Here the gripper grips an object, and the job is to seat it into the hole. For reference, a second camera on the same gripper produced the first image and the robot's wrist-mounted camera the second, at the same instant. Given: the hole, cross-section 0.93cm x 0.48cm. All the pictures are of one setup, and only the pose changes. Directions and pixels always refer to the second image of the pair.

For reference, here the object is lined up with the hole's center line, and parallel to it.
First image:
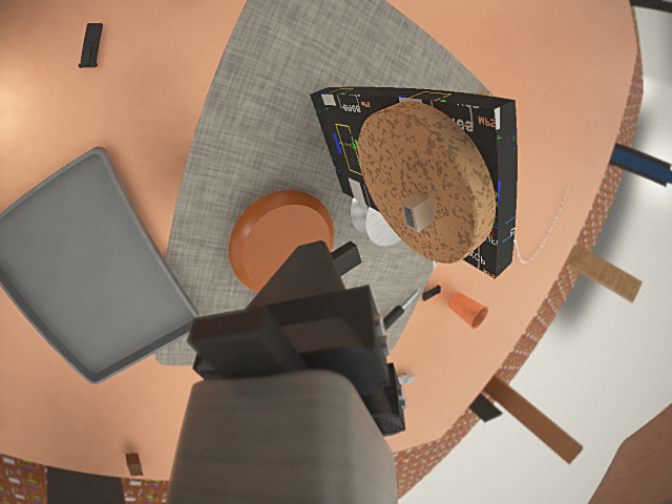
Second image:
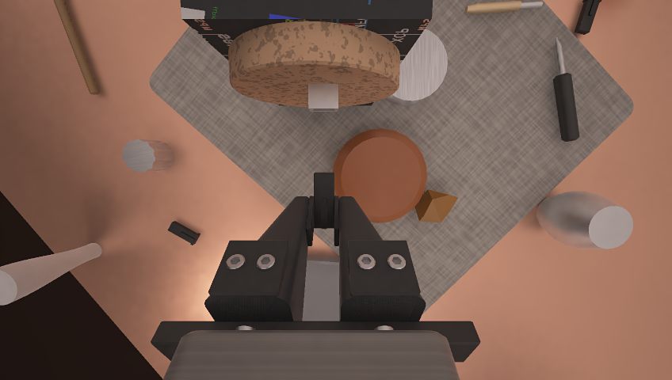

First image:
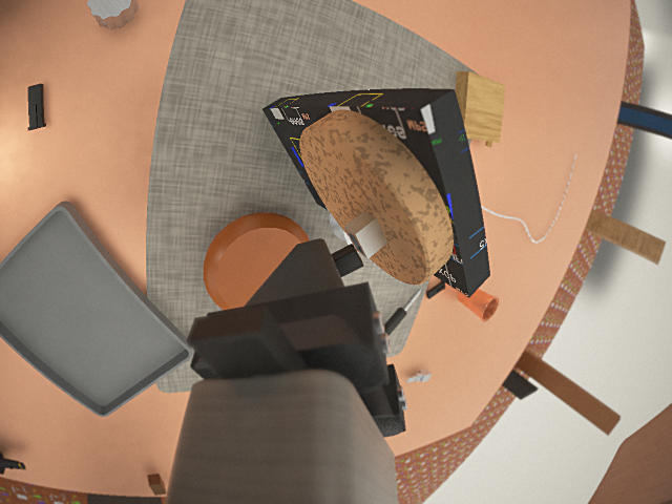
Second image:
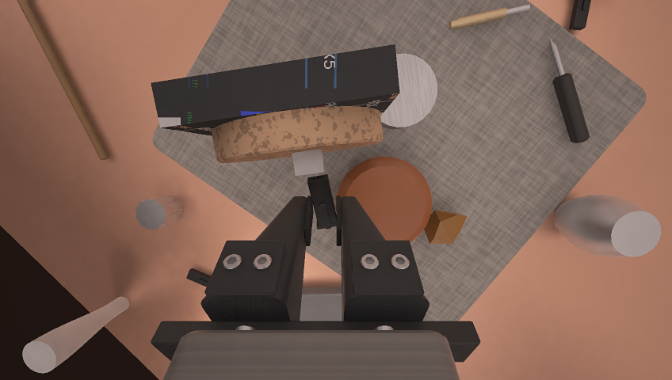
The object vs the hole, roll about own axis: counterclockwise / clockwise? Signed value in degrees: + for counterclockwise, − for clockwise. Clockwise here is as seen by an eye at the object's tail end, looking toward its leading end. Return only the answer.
-2
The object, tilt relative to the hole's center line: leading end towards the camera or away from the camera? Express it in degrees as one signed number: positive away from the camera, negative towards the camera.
-21
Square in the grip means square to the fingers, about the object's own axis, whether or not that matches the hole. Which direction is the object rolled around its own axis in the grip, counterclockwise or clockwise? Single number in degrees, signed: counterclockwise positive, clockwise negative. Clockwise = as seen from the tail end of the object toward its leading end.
-3

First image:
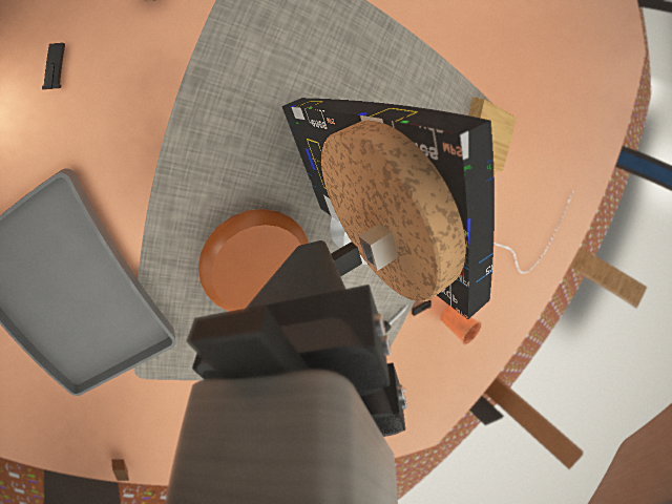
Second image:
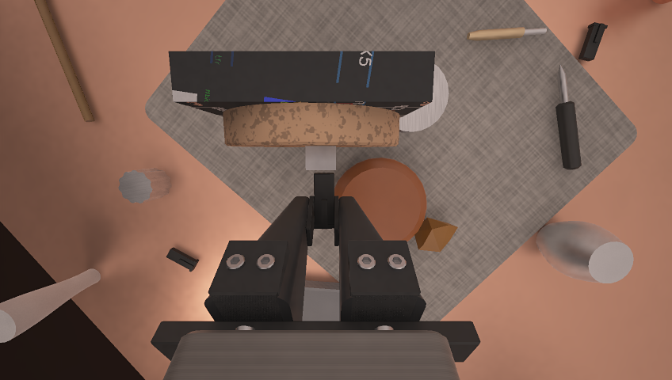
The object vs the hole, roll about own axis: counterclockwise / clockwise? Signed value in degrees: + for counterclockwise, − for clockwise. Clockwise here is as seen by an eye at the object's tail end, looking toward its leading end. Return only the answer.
-2
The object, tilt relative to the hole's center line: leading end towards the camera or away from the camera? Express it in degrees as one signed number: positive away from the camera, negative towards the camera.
-2
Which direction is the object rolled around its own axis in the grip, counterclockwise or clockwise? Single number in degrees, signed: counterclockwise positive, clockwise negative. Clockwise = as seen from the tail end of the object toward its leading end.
-2

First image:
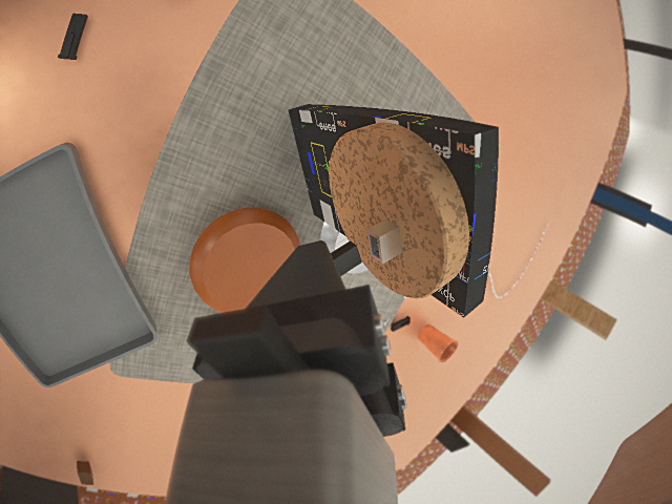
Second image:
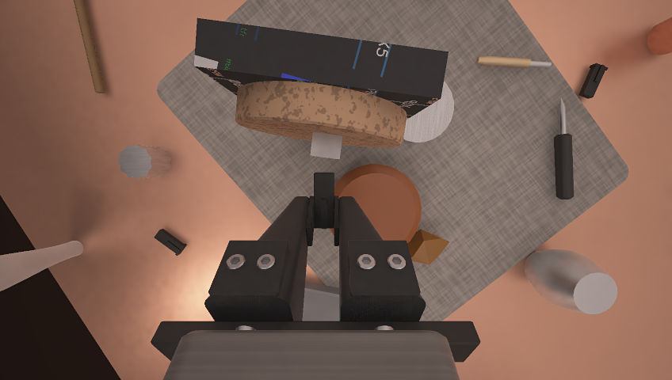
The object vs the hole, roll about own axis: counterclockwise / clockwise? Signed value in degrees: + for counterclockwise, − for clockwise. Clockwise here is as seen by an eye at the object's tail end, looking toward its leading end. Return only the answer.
0
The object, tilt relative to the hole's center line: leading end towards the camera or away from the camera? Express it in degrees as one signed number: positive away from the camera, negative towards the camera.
-1
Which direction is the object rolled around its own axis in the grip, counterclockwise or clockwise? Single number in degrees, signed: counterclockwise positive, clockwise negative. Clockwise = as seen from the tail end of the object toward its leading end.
0

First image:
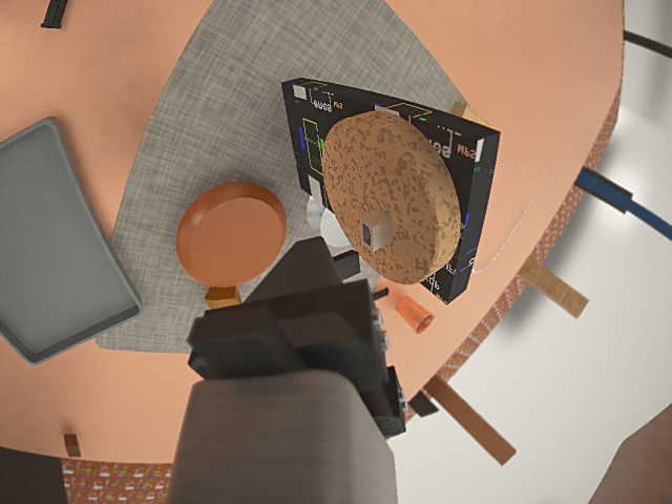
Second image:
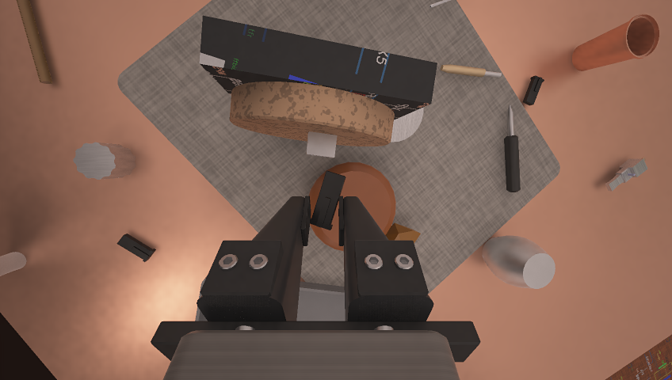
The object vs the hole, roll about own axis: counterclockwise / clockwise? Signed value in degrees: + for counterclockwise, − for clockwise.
16
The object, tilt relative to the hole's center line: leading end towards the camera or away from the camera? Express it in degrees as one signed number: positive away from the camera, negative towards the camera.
3
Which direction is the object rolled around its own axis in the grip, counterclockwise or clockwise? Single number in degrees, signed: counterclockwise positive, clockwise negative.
6

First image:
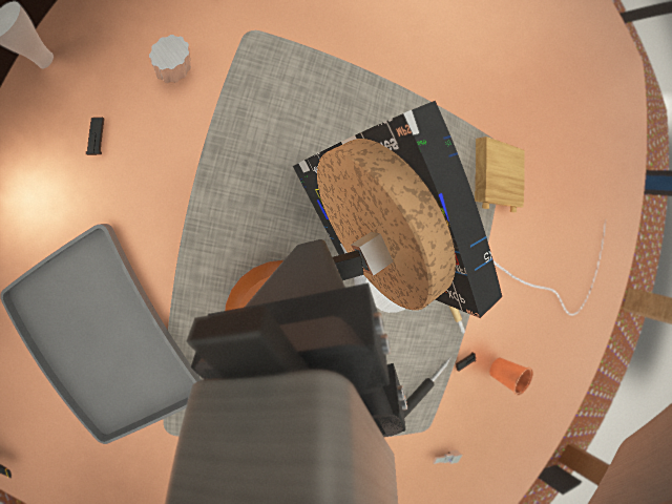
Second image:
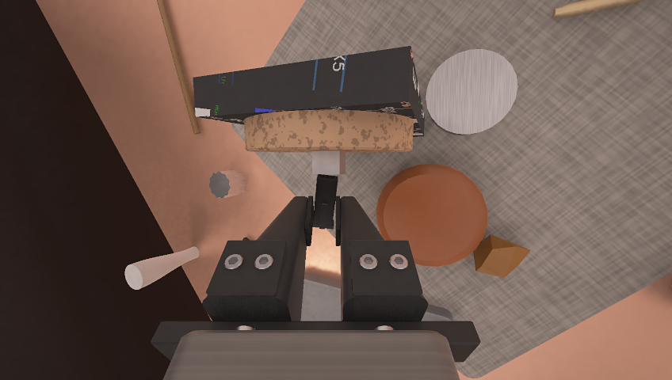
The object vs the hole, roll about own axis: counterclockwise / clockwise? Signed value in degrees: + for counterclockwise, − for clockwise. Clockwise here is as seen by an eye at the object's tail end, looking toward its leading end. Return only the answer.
-21
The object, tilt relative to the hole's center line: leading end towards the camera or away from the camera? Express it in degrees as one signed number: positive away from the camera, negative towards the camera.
-19
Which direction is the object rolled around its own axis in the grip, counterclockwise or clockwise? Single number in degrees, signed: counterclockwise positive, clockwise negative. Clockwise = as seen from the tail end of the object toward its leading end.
1
